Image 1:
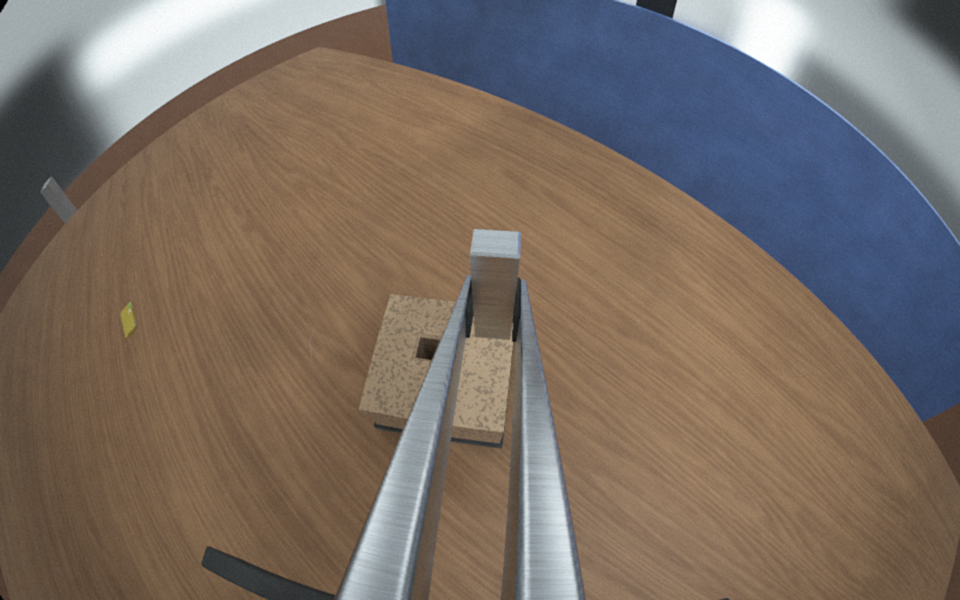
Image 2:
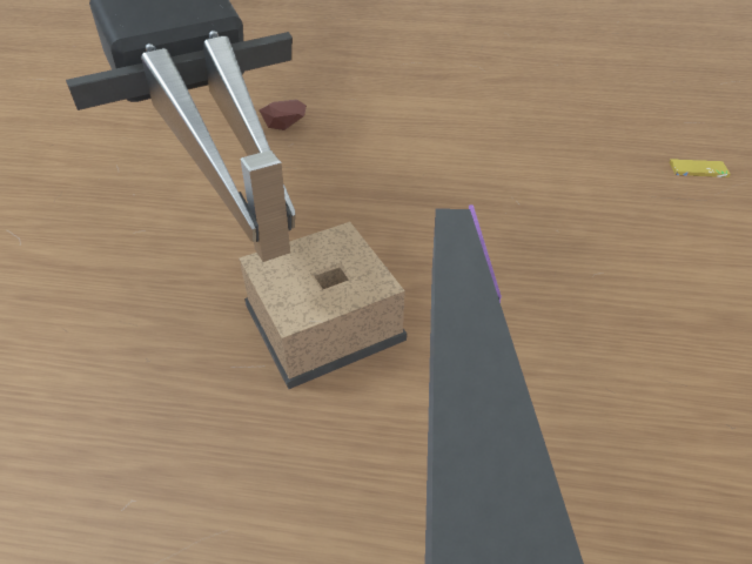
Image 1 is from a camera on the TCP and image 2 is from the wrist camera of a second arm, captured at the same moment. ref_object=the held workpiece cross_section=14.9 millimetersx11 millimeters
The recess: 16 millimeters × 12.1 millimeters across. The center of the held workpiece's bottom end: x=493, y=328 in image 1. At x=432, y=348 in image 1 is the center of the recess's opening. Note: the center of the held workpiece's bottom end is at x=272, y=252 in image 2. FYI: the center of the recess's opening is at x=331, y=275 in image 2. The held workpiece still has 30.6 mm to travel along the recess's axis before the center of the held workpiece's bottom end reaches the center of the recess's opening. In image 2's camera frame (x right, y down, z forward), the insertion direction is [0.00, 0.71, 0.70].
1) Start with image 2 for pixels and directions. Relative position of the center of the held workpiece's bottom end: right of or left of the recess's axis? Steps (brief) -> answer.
Lower end at x=272, y=252, recess at x=331, y=275
Gap along the axis ≈ 30.6 mm
Pushed straight in, it lands at x=279, y=294
Its miss has a component of 53.3 px left
Scale that way ≈ 1.82 px/mm
Offset = 53.3 / 1.82 = 29.3 mm
So: left

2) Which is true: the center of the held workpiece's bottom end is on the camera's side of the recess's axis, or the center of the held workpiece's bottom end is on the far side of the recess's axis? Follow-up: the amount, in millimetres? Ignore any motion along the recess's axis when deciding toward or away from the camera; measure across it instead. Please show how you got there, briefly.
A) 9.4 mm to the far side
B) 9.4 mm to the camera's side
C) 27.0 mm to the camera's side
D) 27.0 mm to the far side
Image 2: lower end at x=272, y=252, recess at x=331, y=275
Image 1: lower end at x=493, y=328, recess at x=432, y=348
Let g be the gap along the axis, d the offset away from image 2's camera, and s the offset to the right in image 2
s ≈ -29.3 mm
In image 2 it looks 14.2 mm out along the axis: 0.72 g + 0.69 d + 0.04 s = 14.2
In image 1 it looks 1.0 mm out along the axis: 0.43 g - 0.65 d + 0.62 s = 1.0
Solving: g = 30.4 mm, d = -9.4 mm
So: B

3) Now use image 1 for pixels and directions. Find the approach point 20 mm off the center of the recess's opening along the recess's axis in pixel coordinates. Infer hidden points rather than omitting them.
x=427, y=330

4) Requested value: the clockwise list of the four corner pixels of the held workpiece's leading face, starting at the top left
x=479, y=317, x=509, y=320, x=508, y=338, x=477, y=336

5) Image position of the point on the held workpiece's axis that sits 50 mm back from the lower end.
x=495, y=252

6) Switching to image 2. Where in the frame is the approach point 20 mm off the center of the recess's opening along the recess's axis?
x=329, y=249

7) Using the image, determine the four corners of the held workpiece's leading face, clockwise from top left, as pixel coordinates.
x=257, y=251, x=281, y=242, x=288, y=253, x=264, y=262

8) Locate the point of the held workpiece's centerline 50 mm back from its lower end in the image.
x=261, y=168

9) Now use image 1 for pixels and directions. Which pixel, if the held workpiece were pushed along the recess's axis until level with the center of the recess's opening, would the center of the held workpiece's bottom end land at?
x=491, y=355
